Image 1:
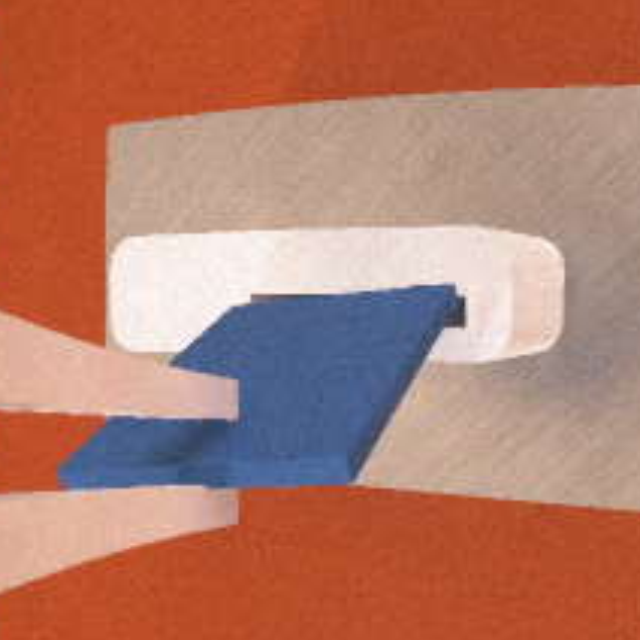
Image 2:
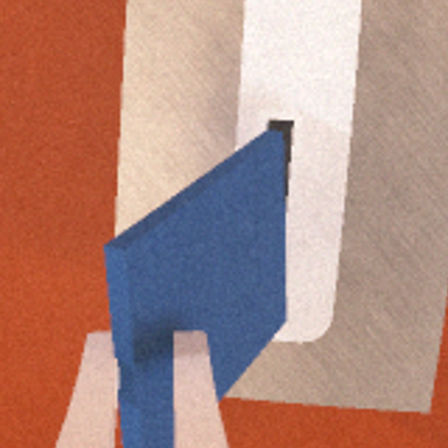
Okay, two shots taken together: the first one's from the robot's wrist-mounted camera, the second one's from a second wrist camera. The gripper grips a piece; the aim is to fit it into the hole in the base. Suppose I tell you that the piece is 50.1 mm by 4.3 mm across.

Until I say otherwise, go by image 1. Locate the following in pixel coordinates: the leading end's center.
[341, 303]

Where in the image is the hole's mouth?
[352, 309]

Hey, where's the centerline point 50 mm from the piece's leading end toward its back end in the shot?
[251, 407]

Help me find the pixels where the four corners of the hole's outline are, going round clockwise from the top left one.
[249, 294], [466, 296], [466, 328], [249, 323]

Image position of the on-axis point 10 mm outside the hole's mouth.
[330, 310]

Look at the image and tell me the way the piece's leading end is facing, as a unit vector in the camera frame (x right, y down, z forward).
[0.17, -0.47, 0.87]

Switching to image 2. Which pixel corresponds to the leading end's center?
[277, 228]

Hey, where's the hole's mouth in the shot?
[272, 223]

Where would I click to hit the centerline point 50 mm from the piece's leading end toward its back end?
[184, 318]

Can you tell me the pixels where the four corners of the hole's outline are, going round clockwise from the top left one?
[267, 118], [293, 120], [276, 322], [250, 320]

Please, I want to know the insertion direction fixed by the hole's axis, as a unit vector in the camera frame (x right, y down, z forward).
[0.14, -0.14, 0.98]

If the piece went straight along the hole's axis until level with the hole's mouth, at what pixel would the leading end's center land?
[277, 223]

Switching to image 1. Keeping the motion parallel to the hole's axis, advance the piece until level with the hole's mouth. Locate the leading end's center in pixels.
[352, 303]

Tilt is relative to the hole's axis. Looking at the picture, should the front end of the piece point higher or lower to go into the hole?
lower

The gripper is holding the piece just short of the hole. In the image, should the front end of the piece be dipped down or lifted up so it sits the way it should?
down

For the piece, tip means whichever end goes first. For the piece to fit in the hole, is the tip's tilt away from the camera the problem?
Yes

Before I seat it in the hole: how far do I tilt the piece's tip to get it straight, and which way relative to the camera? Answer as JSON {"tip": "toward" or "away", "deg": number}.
{"tip": "toward", "deg": 8.4}

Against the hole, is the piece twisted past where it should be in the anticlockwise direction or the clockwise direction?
anticlockwise

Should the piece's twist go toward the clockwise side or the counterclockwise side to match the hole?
clockwise

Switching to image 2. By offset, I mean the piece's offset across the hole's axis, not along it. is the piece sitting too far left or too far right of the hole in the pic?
too far right
